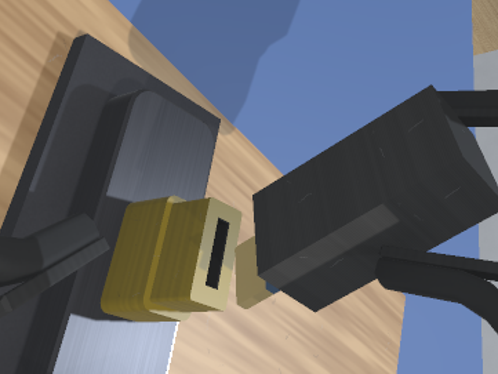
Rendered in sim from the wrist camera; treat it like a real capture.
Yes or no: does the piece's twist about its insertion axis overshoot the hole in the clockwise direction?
Yes
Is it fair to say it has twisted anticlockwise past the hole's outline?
No
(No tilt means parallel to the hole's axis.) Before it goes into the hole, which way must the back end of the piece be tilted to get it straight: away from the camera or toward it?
The back end must be tilted 8° toward the camera.
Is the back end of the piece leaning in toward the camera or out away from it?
away
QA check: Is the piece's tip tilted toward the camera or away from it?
The tip is tilted 8° toward the camera.
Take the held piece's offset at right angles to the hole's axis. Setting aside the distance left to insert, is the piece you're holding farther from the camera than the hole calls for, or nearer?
Nearer
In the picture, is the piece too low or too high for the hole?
It's too low in the picture.
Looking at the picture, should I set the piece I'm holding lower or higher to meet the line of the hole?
higher
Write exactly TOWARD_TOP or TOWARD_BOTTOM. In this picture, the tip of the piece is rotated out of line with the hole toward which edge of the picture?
TOWARD_BOTTOM
